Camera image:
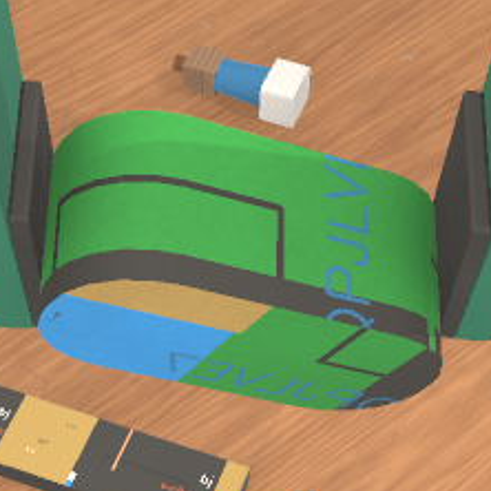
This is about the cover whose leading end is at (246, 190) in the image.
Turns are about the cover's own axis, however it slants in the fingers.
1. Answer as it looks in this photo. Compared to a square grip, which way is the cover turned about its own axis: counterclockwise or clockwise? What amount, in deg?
25° clockwise
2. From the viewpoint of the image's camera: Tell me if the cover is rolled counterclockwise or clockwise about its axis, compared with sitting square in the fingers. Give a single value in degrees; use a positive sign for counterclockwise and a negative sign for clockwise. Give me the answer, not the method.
-25
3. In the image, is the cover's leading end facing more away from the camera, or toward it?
away
